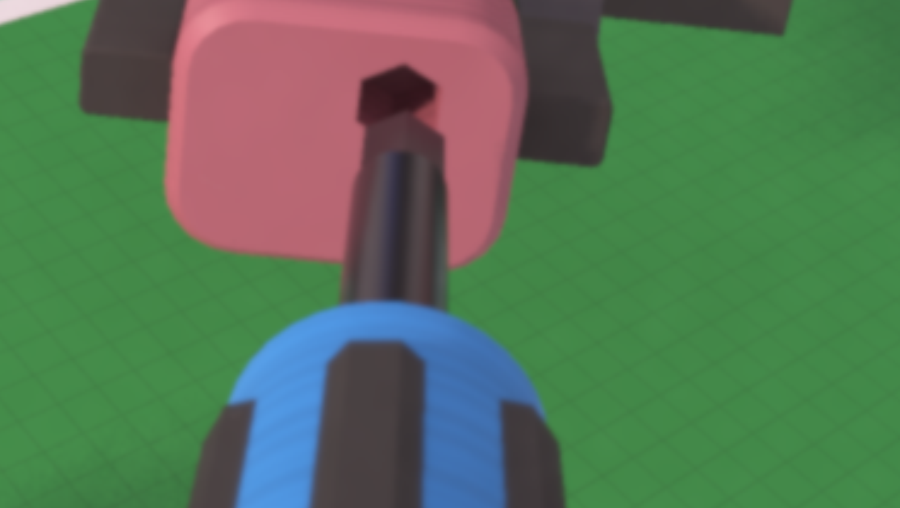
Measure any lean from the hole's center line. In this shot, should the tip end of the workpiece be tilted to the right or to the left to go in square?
It should be tilted to the left.
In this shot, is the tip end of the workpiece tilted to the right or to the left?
It's tilted to the right.
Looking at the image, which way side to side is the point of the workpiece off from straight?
Right
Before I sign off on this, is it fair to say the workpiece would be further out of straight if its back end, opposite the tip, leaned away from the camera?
No
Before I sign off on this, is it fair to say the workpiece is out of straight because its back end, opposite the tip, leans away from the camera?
No
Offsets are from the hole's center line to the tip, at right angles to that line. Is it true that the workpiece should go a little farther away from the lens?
Yes
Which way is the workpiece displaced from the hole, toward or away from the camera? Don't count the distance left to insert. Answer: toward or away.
toward
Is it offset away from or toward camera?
Toward
